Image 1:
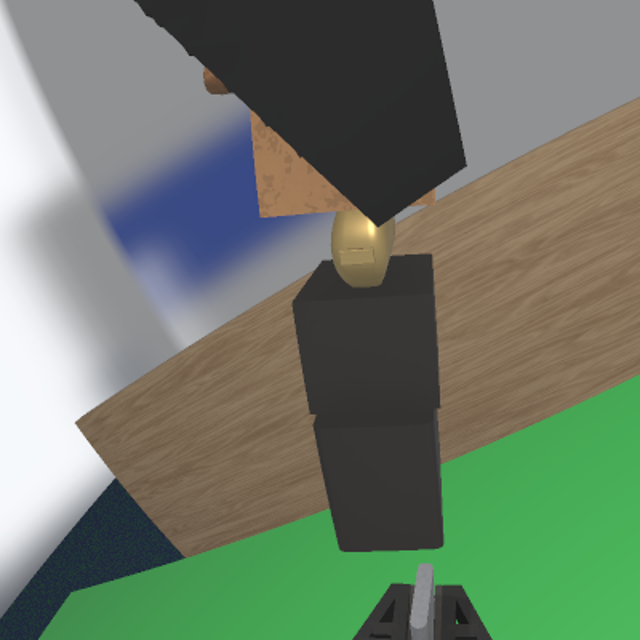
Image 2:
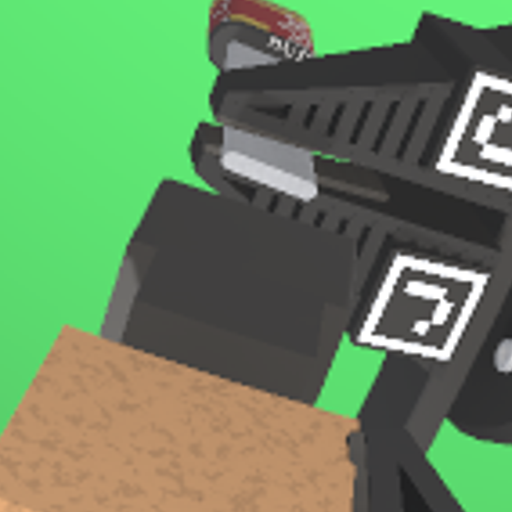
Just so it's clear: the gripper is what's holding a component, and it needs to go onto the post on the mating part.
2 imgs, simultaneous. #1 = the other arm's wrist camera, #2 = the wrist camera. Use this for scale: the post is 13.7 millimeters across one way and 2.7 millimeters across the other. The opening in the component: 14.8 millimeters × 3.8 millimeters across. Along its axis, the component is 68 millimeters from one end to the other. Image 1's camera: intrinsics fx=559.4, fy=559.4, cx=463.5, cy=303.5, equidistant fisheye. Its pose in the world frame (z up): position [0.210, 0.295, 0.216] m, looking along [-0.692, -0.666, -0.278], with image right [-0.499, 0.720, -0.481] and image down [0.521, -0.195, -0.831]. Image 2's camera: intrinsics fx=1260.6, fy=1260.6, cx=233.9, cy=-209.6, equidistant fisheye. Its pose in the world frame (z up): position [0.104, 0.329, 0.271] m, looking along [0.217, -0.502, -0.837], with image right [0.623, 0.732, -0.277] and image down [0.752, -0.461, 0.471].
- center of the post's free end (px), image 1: (422, 594)
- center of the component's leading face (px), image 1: (394, 493)
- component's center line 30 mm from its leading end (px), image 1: (371, 292)
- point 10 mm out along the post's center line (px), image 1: (419, 558)
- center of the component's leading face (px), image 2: (244, 255)
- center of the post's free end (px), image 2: (269, 176)
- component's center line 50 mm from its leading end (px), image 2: (169, 495)
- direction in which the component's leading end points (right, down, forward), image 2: [0.13, -0.07, 0.99]
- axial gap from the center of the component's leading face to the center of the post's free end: 21.6 mm
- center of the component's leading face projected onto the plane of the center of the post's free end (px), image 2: (244, 190)
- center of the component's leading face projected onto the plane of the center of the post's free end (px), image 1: (404, 581)
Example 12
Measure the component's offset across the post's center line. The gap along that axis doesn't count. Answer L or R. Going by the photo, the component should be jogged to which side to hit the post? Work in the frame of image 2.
R
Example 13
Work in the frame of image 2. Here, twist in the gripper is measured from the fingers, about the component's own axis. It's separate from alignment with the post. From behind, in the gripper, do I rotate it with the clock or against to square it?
against
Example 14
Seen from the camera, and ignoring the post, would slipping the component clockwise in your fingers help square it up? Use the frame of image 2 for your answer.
No
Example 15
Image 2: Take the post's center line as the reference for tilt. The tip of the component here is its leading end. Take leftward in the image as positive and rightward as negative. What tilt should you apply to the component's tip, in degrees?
7°
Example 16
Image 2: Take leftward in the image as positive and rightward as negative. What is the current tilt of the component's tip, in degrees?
-7°
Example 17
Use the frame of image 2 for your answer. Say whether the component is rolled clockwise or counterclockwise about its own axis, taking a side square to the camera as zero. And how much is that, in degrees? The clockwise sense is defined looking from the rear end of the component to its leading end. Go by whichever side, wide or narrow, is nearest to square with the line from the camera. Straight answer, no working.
clockwise, 2°
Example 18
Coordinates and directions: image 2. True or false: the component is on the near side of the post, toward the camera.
False
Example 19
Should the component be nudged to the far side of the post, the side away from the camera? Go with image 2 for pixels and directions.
No
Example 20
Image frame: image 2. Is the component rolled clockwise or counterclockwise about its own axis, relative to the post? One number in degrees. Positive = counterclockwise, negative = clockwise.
7
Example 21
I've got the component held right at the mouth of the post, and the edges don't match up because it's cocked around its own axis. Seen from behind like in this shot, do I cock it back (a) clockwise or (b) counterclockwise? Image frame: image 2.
a
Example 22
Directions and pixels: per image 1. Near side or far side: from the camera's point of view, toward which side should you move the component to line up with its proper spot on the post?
Near side
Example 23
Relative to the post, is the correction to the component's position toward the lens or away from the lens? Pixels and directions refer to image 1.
Toward the lens
